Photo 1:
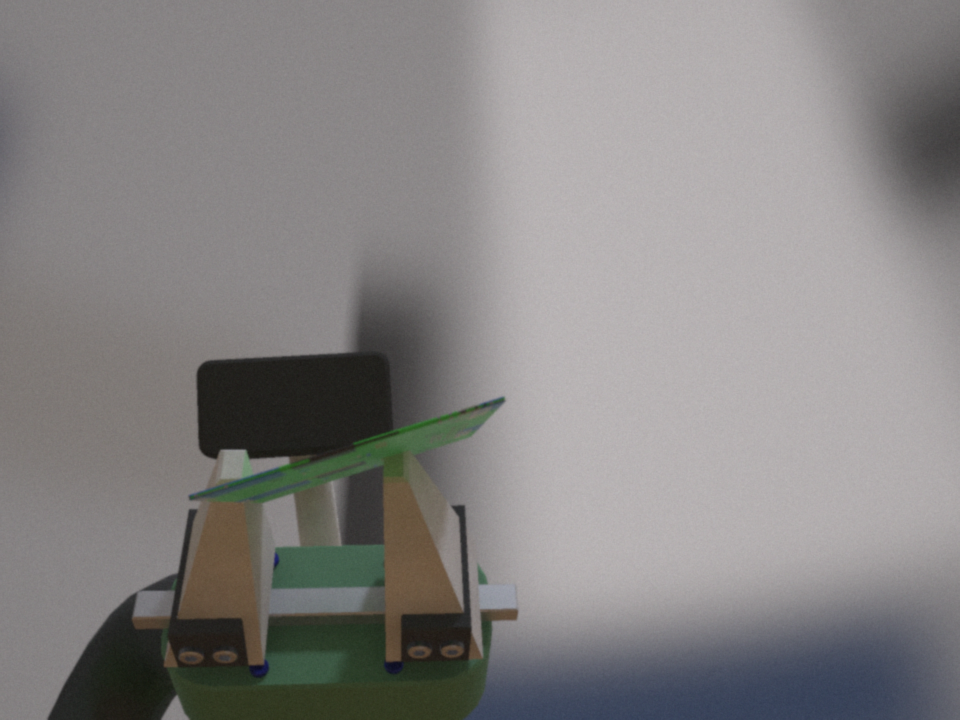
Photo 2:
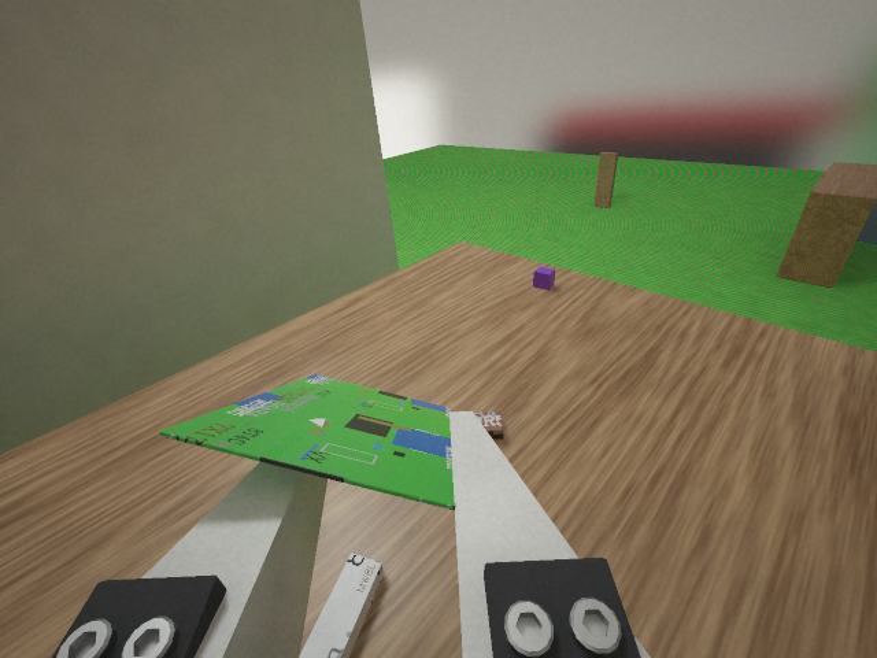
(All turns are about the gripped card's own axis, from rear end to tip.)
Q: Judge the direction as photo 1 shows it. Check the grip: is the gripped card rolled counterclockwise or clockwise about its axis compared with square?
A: Counterclockwise
